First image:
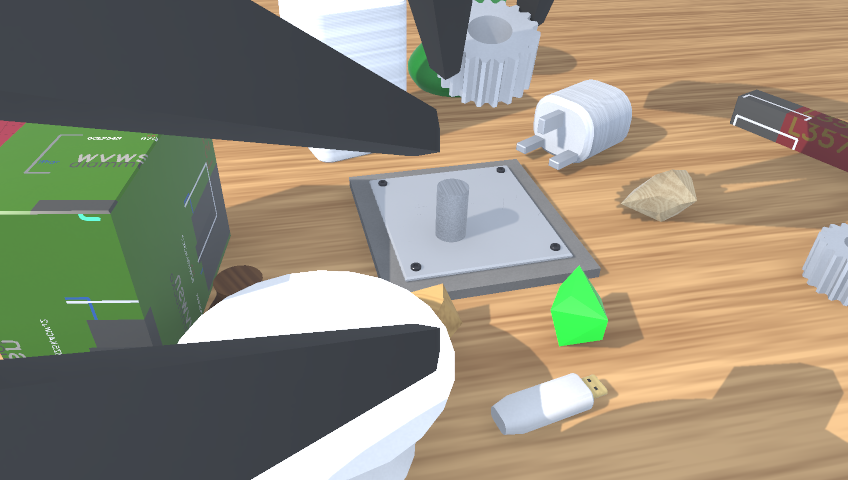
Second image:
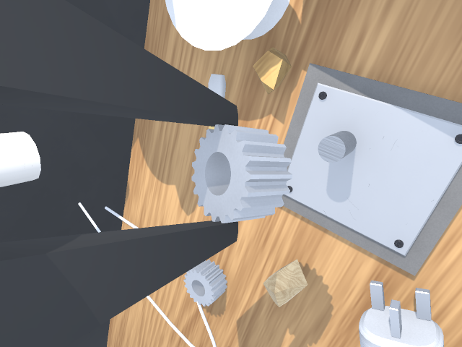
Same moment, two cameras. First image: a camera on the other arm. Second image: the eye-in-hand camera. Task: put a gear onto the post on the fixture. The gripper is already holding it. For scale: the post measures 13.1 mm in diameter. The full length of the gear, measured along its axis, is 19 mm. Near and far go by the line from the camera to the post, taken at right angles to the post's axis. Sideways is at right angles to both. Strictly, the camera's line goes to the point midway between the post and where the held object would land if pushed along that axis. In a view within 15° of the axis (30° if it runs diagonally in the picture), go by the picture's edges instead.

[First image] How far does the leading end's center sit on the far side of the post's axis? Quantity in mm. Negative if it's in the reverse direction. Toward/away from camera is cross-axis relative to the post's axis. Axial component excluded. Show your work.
The first image: leading end at x=484, y=74, post at x=453, y=186
The second image: leading end at x=257, y=173, post at x=331, y=149
Let g be the gap along the axis, d the offset away from the first image's camera, and s the offset to the right in the first image
s ≈ 8.8 mm
In the first image it looks 39.2 mm out along the axis: 0.86 g + 0.51 d - 0.01 s = 39.2
In the second image it looks -4.8 mm across the axis (down is positive): 0.94 d + 0.34 s = -4.8
Solving: g = 50.6 mm, d = -8.3 mm
So: -8.3
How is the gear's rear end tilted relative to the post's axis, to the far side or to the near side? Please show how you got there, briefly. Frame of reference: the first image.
If it were straight, the gear would be seen about 69° from end-on
It's seen about 49° from end-on
Its rear end leans 69 - 49 = 20° to the near side, so its leading end points to the far side
So: Near side
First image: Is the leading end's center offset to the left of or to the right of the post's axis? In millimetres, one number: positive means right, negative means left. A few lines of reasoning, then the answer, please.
Leading end at x=484, y=74, post at x=453, y=186
Gap along the axis ≈ 50.8 mm
Pushed straight on, it lands at x=474, y=199
Its miss has a component of 22.2 px right
Scale that way ≈ 2.51 px/mm
Offset = 22.2 / 2.51 = 8.8 mm
So: 8.8
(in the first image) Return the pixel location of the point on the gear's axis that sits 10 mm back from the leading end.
x=487, y=50
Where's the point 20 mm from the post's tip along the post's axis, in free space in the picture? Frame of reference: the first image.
x=455, y=142
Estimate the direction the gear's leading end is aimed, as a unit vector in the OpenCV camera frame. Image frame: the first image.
[-0.02, 0.56, 0.83]
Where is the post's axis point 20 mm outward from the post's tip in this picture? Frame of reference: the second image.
x=317, y=156
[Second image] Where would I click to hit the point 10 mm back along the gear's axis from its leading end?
x=236, y=173
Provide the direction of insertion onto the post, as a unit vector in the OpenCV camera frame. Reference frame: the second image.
[0.57, -0.22, 0.79]
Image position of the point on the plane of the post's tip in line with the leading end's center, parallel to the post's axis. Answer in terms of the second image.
x=307, y=151
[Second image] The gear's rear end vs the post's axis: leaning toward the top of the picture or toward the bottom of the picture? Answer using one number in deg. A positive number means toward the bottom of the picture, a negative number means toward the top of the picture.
-18
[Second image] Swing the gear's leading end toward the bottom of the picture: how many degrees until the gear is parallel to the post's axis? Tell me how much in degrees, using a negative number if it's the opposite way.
-18
